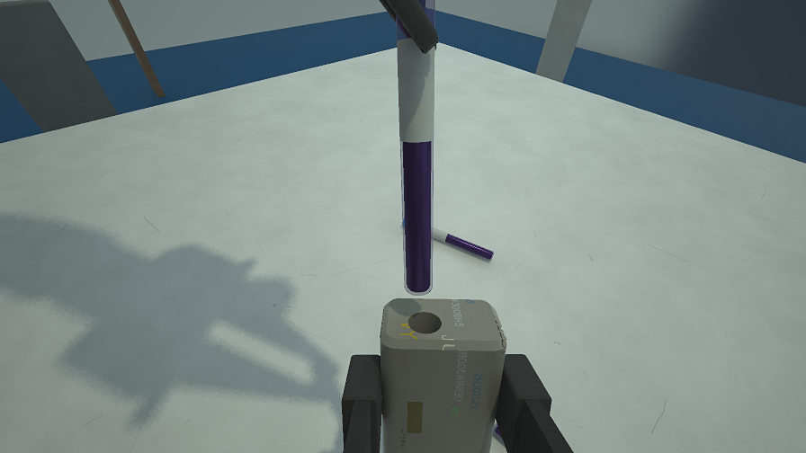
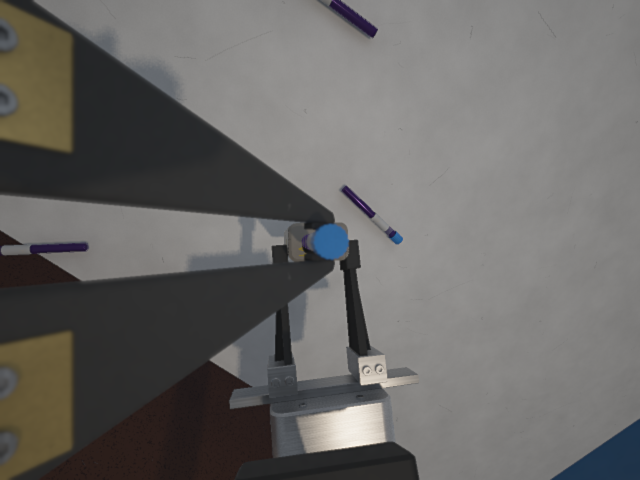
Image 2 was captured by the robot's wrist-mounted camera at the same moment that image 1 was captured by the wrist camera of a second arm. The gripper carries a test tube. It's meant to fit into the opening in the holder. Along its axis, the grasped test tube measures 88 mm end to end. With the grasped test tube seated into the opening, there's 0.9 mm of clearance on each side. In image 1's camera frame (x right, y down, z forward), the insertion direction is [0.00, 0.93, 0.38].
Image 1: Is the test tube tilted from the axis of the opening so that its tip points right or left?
right
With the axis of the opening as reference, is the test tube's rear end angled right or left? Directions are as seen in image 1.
left
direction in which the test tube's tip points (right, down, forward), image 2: [-0.10, 0.00, 0.99]
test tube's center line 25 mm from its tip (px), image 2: [312, 241]
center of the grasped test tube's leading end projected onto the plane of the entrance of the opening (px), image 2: [306, 241]
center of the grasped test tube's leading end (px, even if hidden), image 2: [308, 241]
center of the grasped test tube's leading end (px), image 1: [418, 288]
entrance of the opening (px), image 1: [424, 322]
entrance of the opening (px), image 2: [310, 246]
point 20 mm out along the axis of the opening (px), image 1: [426, 264]
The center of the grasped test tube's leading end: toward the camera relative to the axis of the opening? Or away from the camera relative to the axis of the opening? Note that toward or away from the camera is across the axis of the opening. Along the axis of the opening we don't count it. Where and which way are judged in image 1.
away
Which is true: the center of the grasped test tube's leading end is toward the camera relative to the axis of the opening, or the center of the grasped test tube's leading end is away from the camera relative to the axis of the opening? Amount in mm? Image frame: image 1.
2.8 mm away
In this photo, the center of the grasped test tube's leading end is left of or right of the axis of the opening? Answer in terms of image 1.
left
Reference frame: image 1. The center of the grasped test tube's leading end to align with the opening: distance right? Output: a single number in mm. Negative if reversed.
2.2
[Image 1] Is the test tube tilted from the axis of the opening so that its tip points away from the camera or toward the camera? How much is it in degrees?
0 deg
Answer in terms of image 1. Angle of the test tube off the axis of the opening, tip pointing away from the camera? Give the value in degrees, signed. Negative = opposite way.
0
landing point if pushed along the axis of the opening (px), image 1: [417, 316]
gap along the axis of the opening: 10.1 mm
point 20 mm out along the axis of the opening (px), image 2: [314, 247]
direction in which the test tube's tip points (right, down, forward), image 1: [0.03, 0.93, 0.38]
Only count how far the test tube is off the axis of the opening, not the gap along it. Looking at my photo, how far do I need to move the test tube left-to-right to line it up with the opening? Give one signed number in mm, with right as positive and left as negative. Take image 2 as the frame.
+2.2 mm
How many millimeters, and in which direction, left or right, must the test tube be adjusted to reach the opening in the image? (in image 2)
2.2 mm, right
